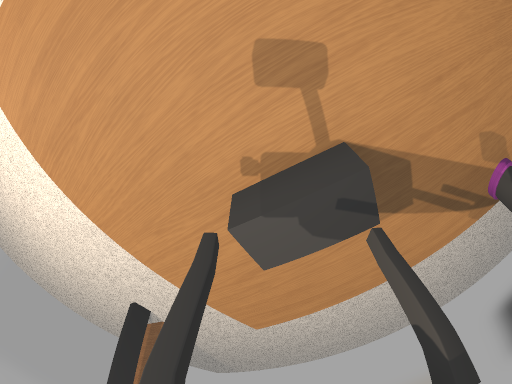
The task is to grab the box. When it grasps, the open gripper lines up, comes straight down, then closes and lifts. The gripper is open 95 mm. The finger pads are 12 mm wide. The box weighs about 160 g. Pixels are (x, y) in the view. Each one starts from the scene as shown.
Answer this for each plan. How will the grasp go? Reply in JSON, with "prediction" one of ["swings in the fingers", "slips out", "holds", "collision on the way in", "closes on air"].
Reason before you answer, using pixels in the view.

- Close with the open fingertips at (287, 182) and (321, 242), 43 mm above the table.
Way in: clear.
The fingers overlap it by 17 mm from their tips.
Width at the pads: 75 mm
Once gripped, the pads press on it head-on.
Weight: about 160 g
Center of mass: (304, 209), 1 mm horizontally from the middle of where it's gripped
The pads can hold that.
Answer: {"prediction": "holds"}

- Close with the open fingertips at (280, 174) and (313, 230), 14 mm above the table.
Way in: clear.
The fingers overlap it by 47 mm from their tips.
Width at the pads: 75 mm
Once gripped, the pads press on it head-on.
Weight: about 160 g
Center of mass: (304, 209), 7 mm horizontally from the middle of where it's gripped
The pads can hold that.
Answer: {"prediction": "holds"}

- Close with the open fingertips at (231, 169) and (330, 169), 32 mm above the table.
Way in: a finger hits the box at (349, 179).
Answer: {"prediction": "collision on the way in"}

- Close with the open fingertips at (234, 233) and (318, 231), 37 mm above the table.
Way in: a finger hits the box at (331, 242).
Answer: {"prediction": "collision on the way in"}

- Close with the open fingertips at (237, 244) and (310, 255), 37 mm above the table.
Way in: clear.
The fingers overlap it by 24 mm from their tips.
They meet a corner or a slope.
That's too steep for friction to hold.
Answer: {"prediction": "slips out"}
